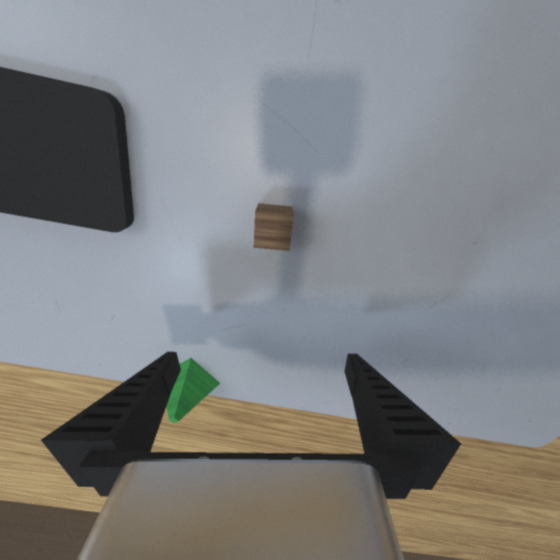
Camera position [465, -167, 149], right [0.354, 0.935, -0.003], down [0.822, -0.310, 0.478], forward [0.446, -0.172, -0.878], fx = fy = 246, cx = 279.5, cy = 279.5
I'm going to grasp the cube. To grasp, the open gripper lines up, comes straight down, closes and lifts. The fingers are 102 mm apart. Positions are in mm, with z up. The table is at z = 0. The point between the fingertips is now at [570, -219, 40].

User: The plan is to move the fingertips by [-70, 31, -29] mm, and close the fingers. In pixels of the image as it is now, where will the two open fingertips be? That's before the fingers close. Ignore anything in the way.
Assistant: [179, 224] and [359, 226]

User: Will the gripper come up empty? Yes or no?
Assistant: No
